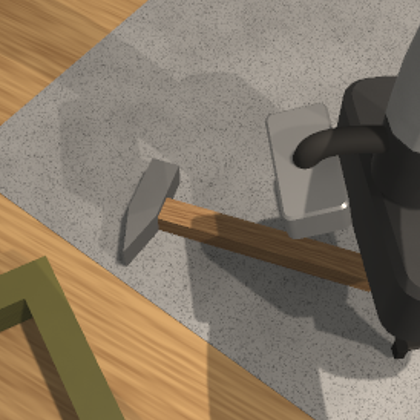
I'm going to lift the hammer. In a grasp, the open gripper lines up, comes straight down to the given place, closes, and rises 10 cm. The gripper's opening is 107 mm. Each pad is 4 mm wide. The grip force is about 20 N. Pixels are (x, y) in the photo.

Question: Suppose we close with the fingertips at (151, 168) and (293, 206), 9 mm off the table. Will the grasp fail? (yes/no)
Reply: yes
